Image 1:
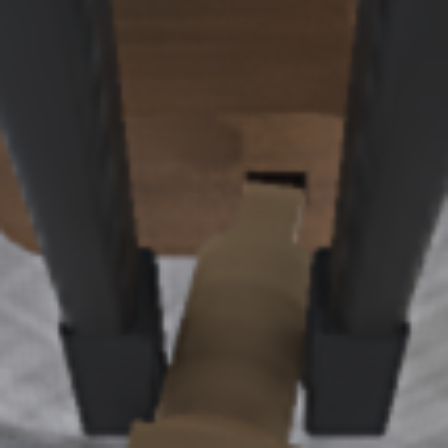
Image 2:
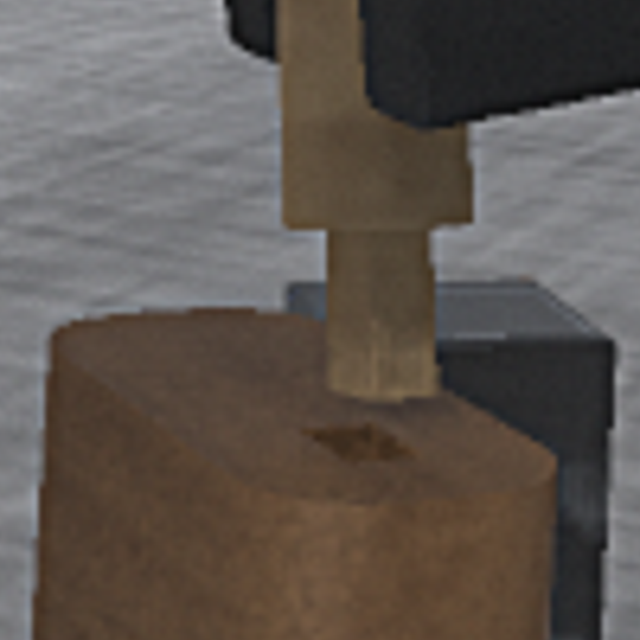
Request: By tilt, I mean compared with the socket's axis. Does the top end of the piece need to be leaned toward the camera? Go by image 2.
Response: Yes
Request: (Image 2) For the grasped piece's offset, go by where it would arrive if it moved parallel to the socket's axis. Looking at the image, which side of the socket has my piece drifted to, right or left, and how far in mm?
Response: Right, 1.2 mm
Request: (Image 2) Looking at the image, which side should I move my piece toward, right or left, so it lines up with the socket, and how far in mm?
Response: Left, 1.2 mm
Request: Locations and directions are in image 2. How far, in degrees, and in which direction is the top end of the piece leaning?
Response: 5° to the left
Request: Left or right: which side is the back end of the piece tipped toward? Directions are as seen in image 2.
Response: Left
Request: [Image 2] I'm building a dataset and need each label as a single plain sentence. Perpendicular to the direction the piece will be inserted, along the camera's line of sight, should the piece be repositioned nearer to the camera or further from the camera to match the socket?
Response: It should be repositioned nearer to the camera.
